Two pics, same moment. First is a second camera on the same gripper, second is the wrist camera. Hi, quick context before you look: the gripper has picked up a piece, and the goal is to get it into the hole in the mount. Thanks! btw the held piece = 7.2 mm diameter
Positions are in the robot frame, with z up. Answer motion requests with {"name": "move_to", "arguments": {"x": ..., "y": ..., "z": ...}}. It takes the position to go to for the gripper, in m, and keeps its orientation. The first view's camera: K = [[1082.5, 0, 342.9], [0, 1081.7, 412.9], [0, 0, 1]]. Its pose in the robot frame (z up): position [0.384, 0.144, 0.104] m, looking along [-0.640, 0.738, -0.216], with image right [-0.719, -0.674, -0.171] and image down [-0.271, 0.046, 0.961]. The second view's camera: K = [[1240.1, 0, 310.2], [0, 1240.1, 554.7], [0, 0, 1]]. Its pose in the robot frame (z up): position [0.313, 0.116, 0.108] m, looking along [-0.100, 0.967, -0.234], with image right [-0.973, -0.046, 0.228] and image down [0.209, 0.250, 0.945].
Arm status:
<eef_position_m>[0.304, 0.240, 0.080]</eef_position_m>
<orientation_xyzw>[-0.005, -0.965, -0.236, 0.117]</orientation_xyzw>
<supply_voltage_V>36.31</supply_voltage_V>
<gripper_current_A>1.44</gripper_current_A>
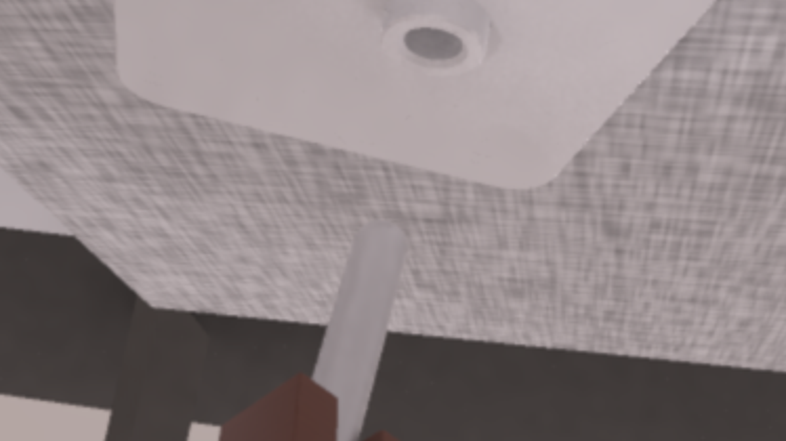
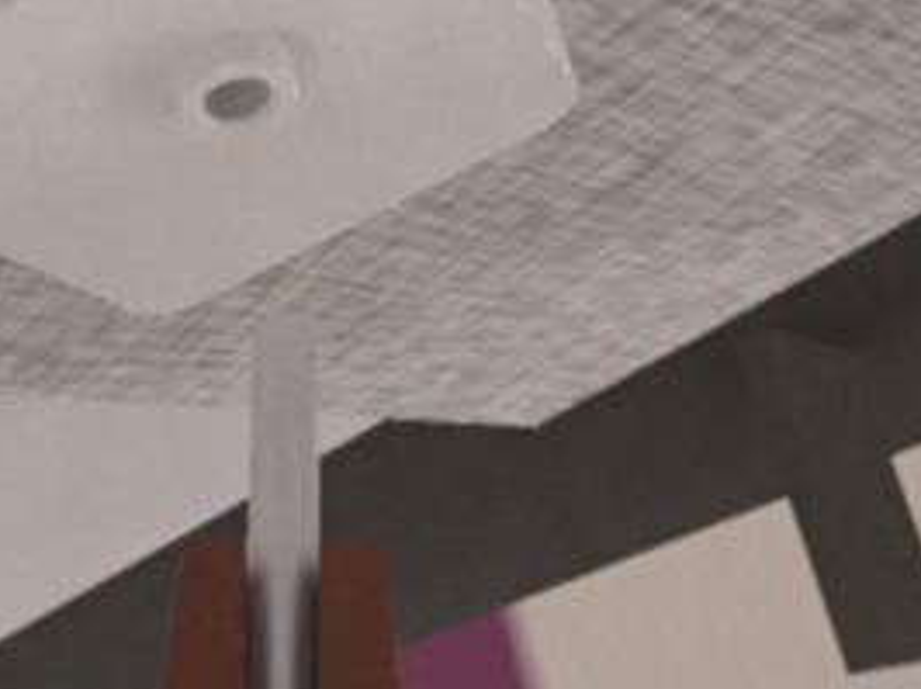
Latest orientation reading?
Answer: [-0.005, -0.965, -0.236, 0.117]
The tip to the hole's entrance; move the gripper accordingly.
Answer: {"name": "move_to", "arguments": {"x": 0.304, "y": 0.237, "z": 0.055}}
